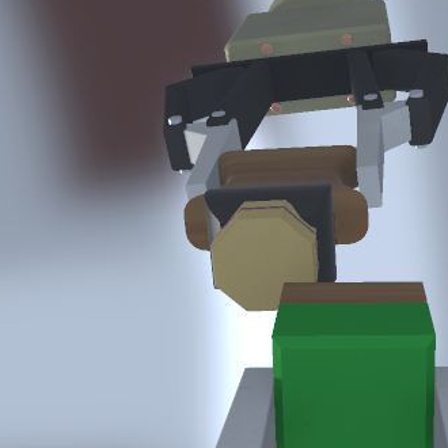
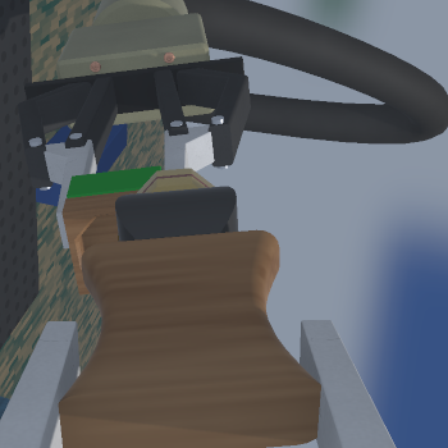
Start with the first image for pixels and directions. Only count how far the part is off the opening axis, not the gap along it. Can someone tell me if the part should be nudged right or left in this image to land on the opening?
It should be nudged right.
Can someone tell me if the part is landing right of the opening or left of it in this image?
It's landing left of it.
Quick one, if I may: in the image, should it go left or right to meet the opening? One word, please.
right
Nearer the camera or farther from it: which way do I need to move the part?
Farther from it.
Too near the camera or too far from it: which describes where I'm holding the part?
Too near the camera.
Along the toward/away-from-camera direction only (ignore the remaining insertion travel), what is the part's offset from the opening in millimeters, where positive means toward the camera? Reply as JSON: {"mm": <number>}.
{"mm": 12.2}
